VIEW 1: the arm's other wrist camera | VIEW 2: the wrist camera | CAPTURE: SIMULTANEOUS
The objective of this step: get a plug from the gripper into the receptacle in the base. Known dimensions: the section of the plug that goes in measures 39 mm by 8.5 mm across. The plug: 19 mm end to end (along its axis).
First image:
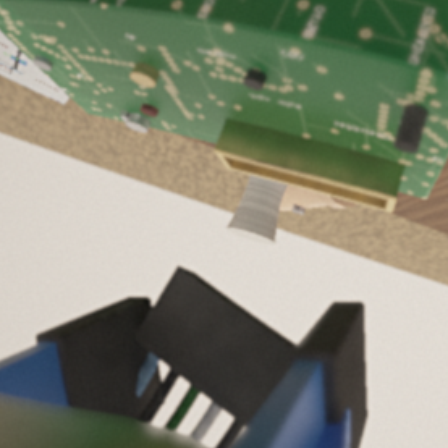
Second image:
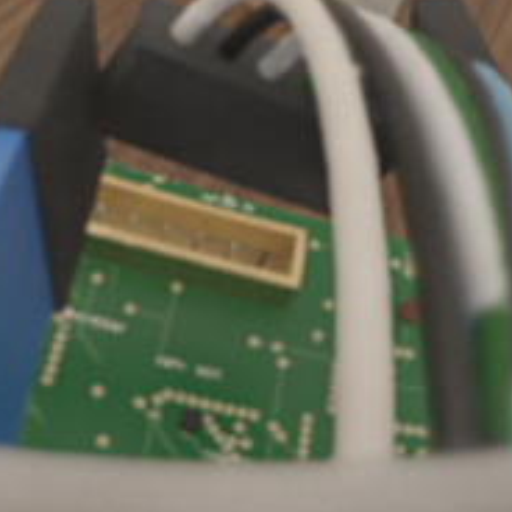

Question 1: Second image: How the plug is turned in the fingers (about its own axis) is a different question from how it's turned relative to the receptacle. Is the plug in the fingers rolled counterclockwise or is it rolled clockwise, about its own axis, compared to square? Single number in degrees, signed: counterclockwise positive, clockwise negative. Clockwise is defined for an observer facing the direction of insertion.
0
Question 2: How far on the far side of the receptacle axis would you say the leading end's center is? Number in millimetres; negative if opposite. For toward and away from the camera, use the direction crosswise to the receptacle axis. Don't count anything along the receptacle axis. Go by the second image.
-8.4
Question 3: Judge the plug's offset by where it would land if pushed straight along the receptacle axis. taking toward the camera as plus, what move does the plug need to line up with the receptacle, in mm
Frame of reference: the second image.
-8.4 mm
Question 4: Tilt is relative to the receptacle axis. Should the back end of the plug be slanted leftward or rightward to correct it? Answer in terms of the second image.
It should be slanted leftward.
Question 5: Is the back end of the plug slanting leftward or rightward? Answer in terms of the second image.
It slants rightward.
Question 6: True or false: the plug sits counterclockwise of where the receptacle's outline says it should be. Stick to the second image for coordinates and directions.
True.
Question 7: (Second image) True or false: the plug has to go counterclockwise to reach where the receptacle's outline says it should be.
False.
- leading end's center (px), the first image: [254, 317]
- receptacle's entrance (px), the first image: [304, 182]
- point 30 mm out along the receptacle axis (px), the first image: [266, 308]
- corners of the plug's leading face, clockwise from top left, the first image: [177, 264], [194, 271], [336, 369], [328, 370]
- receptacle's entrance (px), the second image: [184, 227]
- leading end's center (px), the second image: [216, 154]
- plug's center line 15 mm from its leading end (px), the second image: [273, 95]
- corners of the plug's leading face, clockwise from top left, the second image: [92, 81], [330, 173], [333, 219], [83, 129]
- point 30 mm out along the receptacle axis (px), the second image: [221, 120]
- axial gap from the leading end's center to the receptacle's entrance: 32.4 mm
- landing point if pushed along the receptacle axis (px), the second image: [176, 267]
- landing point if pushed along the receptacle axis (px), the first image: [299, 170]
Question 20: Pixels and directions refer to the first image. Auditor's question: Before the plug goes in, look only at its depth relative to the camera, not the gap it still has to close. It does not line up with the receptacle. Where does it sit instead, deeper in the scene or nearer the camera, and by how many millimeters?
Nearer the camera, 8.3 mm
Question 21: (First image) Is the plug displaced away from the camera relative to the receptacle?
No
